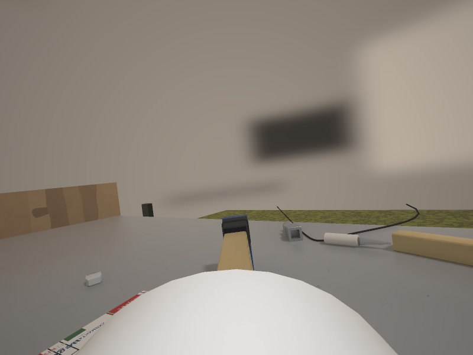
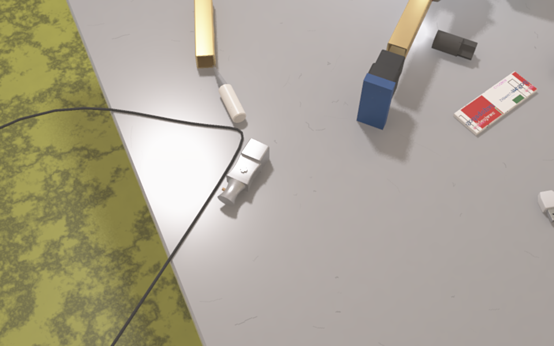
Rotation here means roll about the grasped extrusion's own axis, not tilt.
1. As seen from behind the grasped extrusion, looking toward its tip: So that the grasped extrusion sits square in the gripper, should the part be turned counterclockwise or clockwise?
Clockwise
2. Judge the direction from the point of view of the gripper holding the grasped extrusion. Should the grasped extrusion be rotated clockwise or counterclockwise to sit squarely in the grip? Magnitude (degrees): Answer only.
Clockwise, 7°
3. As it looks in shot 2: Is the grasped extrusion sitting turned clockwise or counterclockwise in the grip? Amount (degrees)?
Clockwise, 7°
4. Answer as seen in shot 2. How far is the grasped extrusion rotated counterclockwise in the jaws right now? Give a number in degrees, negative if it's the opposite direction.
-7
